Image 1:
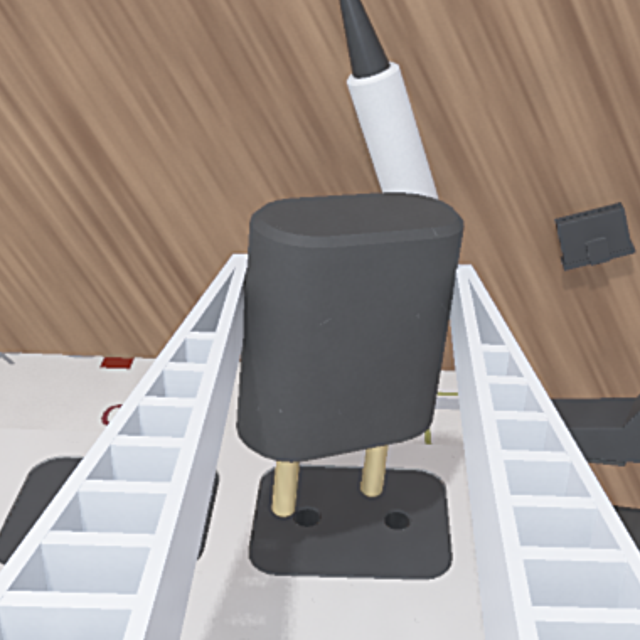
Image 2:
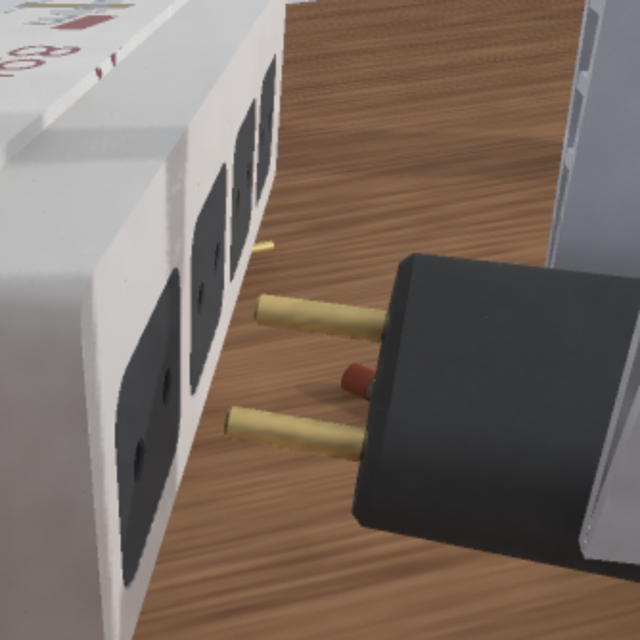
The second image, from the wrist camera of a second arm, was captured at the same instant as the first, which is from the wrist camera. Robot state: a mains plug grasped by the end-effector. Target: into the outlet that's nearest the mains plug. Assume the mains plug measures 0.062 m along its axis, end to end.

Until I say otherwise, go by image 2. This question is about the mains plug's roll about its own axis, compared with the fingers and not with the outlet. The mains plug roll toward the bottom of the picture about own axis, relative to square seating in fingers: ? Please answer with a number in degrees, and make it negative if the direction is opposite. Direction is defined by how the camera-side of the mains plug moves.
+26
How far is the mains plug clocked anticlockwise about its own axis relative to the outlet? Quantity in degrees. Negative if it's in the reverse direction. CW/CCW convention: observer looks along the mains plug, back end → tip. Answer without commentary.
+25
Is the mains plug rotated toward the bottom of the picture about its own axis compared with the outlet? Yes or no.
Yes
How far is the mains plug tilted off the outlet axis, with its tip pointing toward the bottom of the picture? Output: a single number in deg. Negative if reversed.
-5
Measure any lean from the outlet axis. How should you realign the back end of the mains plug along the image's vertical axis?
Tilt it up
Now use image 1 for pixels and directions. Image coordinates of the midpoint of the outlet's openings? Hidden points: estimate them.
(352, 517)
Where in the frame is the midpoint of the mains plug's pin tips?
(328, 500)
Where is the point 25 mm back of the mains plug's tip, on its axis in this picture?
(340, 393)
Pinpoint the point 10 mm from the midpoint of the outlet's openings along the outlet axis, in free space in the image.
(354, 481)
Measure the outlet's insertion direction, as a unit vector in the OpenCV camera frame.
[-0.07, 0.89, 0.44]
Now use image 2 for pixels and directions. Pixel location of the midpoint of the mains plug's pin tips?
(241, 363)
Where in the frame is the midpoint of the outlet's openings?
(154, 421)
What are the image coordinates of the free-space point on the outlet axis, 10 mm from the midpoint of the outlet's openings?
(225, 428)
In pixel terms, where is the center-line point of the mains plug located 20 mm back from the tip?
(395, 387)
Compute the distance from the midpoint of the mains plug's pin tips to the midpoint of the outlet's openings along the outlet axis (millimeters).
11.3 mm
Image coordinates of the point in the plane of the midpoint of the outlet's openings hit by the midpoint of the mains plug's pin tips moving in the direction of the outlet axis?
(160, 357)
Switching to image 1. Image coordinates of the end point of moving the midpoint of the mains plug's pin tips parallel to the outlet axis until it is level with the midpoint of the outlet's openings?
(326, 543)
